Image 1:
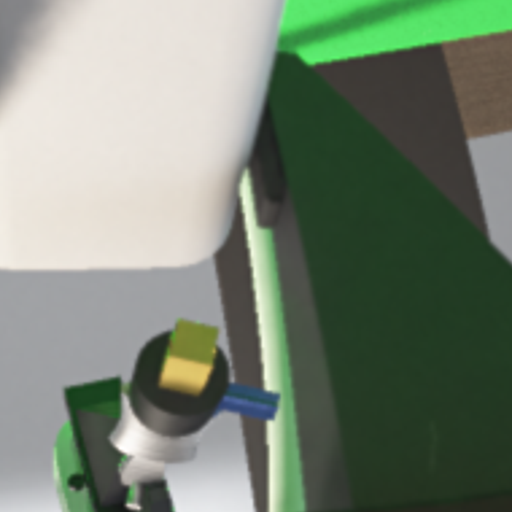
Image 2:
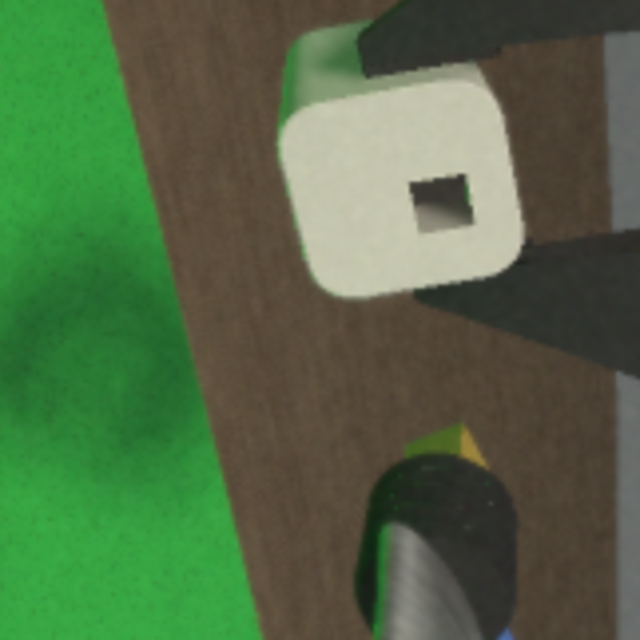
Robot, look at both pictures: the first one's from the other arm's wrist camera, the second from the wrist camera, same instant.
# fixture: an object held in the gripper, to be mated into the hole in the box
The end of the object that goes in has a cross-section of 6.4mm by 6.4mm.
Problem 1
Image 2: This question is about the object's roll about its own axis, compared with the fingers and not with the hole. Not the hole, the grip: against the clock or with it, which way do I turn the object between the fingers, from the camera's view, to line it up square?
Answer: with
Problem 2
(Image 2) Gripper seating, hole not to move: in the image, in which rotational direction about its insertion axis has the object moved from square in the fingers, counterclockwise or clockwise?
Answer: Counterclockwise
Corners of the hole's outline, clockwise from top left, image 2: [408, 183], [465, 173], [476, 225], [419, 234]
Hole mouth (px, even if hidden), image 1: [117, 191]
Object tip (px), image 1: [194, 341]
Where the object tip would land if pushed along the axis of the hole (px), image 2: [423, 308]
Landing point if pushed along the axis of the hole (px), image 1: [245, 149]
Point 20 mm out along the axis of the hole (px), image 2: [455, 251]
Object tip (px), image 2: [448, 456]
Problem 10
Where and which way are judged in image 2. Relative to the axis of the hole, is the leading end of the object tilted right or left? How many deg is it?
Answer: Right, 7 degrees
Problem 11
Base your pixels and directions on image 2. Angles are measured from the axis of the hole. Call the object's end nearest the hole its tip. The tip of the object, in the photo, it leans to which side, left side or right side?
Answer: right
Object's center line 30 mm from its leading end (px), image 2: [433, 610]
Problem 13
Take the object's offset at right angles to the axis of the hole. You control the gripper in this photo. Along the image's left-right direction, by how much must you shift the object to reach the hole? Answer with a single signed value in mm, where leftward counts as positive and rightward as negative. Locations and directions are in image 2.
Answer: -5.3 mm
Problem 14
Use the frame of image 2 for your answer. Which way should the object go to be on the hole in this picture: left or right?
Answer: right
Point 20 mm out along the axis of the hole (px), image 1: [108, 288]
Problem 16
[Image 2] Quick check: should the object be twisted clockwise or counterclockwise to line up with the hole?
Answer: clockwise
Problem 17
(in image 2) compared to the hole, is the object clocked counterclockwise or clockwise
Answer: counterclockwise
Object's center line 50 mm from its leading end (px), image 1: [158, 431]
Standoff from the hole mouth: 45.1 mm
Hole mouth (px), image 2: [442, 204]
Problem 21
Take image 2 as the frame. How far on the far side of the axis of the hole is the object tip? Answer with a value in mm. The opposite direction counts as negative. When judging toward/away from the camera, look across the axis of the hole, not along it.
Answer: 14.0
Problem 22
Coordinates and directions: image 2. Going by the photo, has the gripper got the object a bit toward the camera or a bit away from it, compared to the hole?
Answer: A bit away from the camera, 14.0 mm.
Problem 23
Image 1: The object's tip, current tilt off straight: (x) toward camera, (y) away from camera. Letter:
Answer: x
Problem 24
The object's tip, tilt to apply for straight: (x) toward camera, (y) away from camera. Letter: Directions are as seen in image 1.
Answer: y
